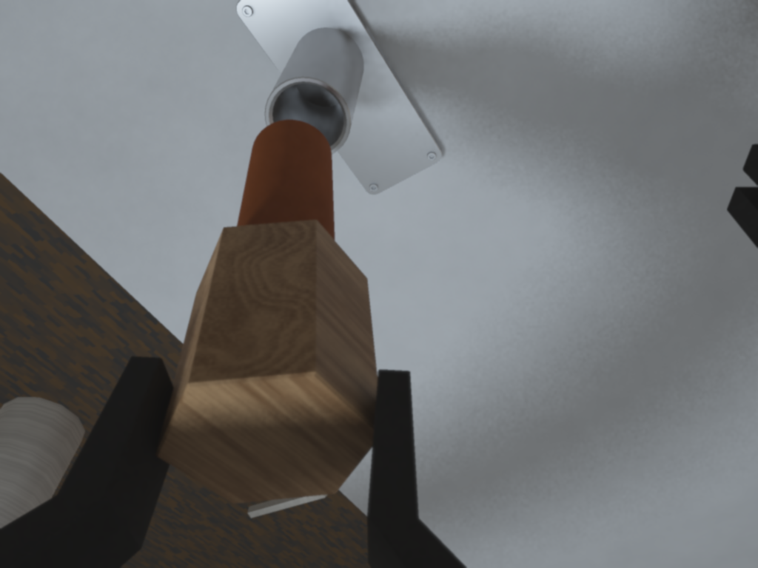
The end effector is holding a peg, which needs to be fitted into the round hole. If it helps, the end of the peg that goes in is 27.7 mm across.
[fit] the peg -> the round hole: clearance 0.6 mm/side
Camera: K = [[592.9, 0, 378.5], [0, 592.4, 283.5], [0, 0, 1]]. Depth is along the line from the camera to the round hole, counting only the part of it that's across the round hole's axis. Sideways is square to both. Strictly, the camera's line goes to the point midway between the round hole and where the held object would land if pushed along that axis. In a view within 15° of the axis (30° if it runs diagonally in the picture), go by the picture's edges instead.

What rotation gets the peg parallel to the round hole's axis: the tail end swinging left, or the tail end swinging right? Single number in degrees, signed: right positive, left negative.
-7
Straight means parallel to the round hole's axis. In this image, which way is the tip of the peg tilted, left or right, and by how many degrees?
Left, 7 degrees
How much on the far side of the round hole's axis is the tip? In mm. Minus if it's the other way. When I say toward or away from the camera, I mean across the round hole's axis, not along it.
-3
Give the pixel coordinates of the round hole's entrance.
(307, 120)
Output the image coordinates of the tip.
(292, 154)
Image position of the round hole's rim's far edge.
(296, 150)
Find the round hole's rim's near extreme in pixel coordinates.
(319, 88)
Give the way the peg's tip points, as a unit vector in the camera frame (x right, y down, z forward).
[-0.08, -0.63, 0.78]
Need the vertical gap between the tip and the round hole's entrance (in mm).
36 mm
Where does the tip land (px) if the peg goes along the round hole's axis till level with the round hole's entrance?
(308, 113)
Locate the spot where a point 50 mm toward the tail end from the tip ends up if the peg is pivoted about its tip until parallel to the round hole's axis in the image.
(261, 234)
